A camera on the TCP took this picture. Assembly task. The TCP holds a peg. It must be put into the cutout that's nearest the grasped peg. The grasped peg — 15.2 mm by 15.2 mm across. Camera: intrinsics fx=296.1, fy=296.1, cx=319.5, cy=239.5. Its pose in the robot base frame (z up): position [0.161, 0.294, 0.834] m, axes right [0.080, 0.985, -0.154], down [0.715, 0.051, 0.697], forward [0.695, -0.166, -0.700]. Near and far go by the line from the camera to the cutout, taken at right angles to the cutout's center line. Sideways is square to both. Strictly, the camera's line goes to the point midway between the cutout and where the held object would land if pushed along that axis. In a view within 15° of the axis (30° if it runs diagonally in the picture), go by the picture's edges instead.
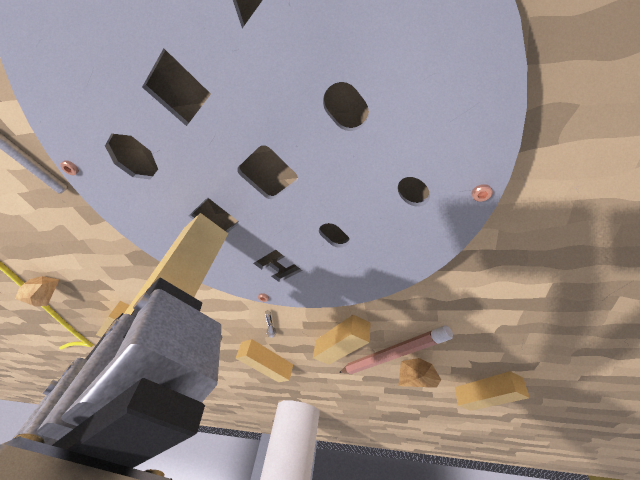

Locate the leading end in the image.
(206, 230)

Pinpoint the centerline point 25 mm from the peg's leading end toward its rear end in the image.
(180, 272)

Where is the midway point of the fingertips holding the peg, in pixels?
(156, 312)

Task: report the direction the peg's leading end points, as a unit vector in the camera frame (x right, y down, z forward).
[0.15, -0.70, 0.70]

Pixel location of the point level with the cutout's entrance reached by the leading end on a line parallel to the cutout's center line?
(212, 219)

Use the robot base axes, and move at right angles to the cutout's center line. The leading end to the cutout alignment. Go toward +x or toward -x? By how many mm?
-x, 0.4 mm

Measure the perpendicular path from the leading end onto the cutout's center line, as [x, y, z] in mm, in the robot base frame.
[-0.4, 0.8, 0.0]

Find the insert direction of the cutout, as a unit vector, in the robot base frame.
[0.00, 0.00, -1.00]
